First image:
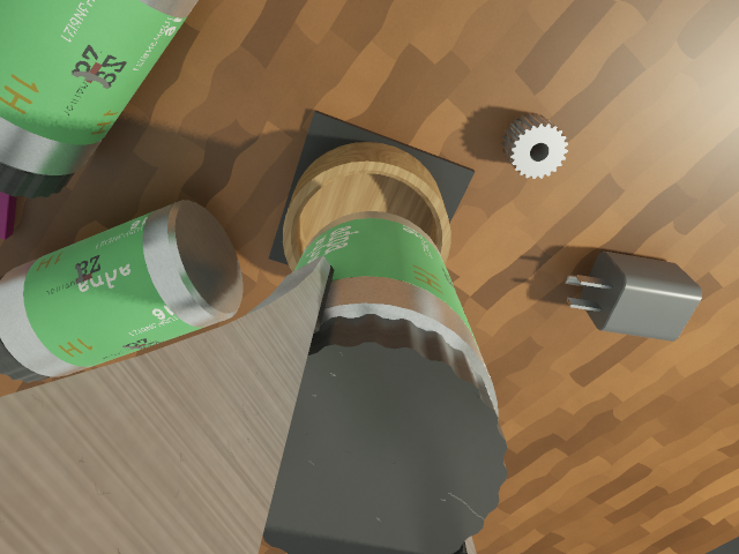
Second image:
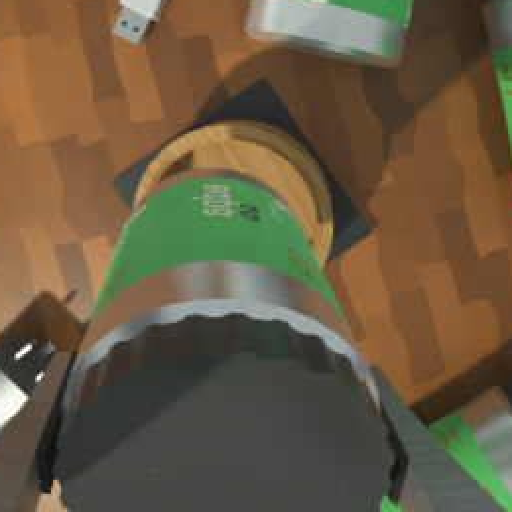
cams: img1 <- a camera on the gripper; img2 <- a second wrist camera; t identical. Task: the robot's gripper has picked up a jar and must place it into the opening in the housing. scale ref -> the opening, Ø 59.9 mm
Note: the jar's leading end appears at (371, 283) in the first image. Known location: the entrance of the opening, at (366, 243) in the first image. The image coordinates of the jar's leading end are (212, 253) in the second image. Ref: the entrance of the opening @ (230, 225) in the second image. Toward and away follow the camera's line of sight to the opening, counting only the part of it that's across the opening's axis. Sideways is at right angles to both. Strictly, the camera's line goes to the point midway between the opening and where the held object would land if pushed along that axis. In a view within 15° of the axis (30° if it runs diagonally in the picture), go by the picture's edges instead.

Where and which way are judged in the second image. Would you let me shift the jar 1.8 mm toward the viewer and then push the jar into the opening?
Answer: No. Tilt the jar's back end 12° to the left, pivoting on its leading end. Then make that move, and push it straight in.
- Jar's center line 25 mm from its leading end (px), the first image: (370, 309)
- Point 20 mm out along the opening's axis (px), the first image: (366, 266)
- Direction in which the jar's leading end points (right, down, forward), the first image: [0.01, -0.33, 0.95]
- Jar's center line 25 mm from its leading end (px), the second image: (214, 288)
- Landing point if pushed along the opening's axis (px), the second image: (227, 229)
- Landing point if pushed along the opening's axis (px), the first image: (371, 243)
